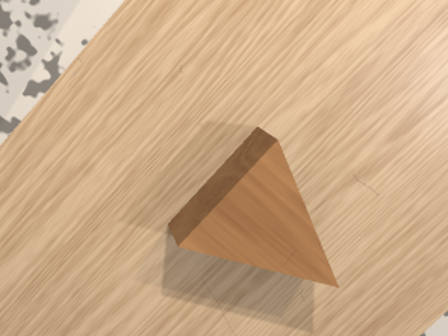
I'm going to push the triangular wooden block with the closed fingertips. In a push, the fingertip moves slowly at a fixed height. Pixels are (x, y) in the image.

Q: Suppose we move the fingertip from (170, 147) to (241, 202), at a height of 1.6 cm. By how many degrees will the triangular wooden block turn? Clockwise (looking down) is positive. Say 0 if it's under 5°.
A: 0
